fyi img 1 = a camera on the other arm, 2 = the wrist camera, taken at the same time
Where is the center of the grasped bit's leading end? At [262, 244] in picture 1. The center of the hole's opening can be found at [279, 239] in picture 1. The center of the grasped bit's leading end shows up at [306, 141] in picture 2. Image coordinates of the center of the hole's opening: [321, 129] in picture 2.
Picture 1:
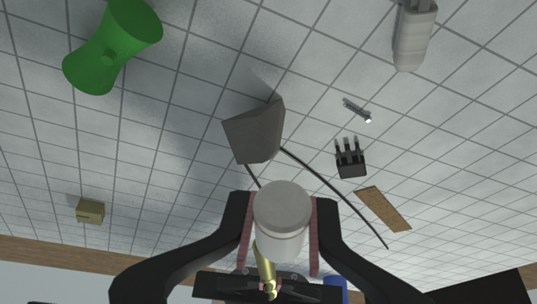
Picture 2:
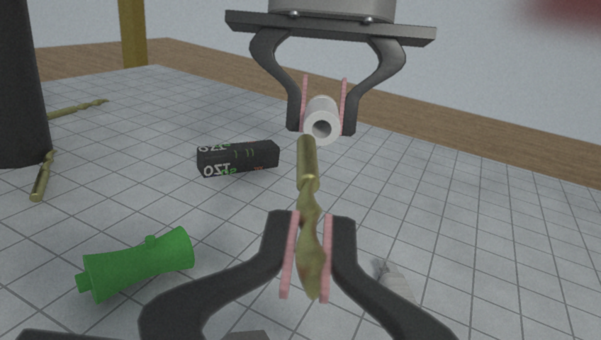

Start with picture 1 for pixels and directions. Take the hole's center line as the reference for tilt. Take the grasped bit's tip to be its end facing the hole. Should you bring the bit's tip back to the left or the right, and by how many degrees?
The right, 3°

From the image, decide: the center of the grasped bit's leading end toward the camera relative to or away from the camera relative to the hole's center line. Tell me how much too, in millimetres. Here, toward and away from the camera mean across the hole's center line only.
2.4 mm away

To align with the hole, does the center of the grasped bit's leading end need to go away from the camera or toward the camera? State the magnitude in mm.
2.4 mm toward
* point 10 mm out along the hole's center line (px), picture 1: [278, 249]
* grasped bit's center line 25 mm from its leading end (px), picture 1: [266, 264]
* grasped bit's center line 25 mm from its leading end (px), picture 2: [307, 168]
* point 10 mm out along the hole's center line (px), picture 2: [321, 137]
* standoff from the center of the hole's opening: 11.8 mm
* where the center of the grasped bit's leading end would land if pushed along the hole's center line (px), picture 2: [307, 131]
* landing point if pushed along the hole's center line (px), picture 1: [262, 232]
